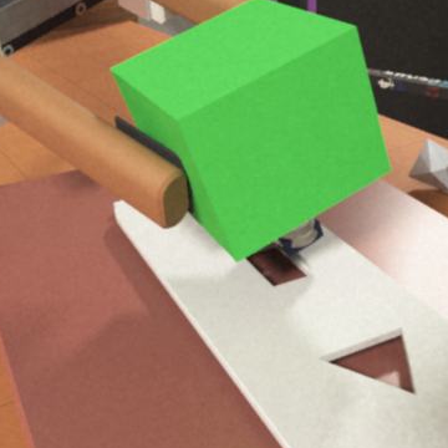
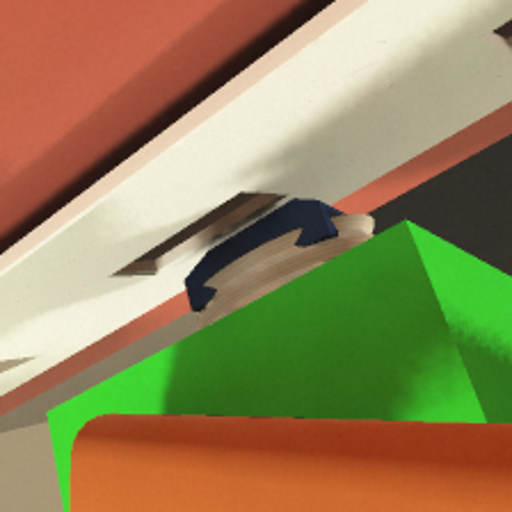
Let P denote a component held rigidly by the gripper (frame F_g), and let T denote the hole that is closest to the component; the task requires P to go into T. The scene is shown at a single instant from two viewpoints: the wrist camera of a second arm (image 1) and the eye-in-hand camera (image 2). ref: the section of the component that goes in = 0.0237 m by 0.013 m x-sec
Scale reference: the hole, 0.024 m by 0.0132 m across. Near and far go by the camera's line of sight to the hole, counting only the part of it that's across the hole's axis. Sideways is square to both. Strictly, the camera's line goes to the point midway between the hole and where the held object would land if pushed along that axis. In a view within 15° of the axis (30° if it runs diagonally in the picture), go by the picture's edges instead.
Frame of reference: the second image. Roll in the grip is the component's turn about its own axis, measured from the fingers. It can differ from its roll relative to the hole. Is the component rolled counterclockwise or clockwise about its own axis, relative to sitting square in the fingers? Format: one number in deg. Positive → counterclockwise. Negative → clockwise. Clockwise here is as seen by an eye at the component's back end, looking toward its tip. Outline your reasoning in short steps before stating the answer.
Across its tip, its midline runs from [224, 257] to [310, 206]
Square in the fingers, that would run from [236, 259] to [297, 202]
So it's rolled about 20° clockwise
Answer: -20
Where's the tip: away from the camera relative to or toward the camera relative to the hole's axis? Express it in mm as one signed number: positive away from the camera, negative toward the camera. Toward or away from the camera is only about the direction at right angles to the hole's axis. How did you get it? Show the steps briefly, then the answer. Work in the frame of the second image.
The second image: tip at [265, 232], hole at [195, 237]
The first image: tip at [291, 239], hole at [274, 261]
Let g be the gap along the axis, d the offset away from the second image's camera, and s the offset to the right in the second image
s ≈ 9.3 mm
In the second image it looks 3.9 mm out along the axis: 0.97 g + 0.26 d - 0.01 s = 3.9
In the first image it looks 5.5 mm across the axis (right is positive): 1.0 d - 0.04 s = 5.5
Solving: g = 2.5 mm, d = 5.9 mm
Answer: 5.9
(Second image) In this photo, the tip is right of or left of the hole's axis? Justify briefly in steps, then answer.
Tip at [265, 232], hole at [195, 237]
Gap along the axis ≈ 2.6 mm
Pushed straight in, it lands at [258, 218]
Its miss has a component of 64.8 px right
Scale that way ≈ 6.94 px/mm
Offset = 64.8 / 6.94 = 9.3 mm
Answer: right
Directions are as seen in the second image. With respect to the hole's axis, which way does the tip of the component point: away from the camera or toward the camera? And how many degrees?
away, 16 degrees
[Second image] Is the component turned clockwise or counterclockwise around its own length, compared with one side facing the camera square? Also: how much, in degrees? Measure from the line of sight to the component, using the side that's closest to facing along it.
counterclockwise, 26 degrees
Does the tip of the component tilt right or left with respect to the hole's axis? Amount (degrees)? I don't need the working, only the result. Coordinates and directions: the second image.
right, 7 degrees
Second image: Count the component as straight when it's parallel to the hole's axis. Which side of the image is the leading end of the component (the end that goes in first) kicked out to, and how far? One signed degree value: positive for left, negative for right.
-7°
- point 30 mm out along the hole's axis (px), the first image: [272, 174]
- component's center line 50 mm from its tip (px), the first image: [243, 106]
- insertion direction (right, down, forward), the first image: [0.03, 0.90, 0.44]
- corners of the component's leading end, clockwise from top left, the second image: [208, 250], [293, 198], [325, 214], [240, 263]
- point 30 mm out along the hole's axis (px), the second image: [278, 416]
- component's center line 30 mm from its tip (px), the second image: [321, 409]
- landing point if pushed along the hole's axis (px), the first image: [291, 246]
